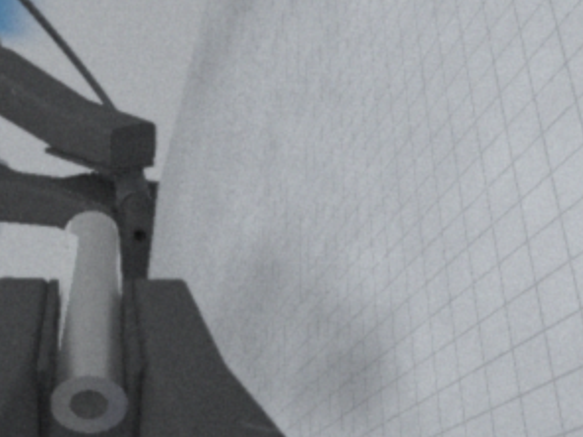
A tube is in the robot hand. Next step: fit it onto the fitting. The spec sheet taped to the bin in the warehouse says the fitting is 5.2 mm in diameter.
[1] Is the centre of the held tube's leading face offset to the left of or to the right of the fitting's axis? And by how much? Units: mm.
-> left, 9.8 mm
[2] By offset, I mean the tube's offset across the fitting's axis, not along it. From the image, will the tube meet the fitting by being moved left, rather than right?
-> No
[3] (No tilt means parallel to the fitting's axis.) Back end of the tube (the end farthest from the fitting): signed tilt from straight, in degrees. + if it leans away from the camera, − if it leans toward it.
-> 7°
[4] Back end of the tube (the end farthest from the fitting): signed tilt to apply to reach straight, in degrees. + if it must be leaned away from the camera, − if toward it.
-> -7°
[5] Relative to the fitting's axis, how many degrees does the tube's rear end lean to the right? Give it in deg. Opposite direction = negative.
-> -1
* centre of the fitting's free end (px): (139, 235)
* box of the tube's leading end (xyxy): [65, 210, 118, 257]
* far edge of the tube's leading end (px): (94, 257)
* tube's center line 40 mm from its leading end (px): (89, 360)
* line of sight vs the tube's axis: 29°
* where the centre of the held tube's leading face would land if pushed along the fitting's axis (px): (91, 233)
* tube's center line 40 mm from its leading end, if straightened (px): (91, 335)
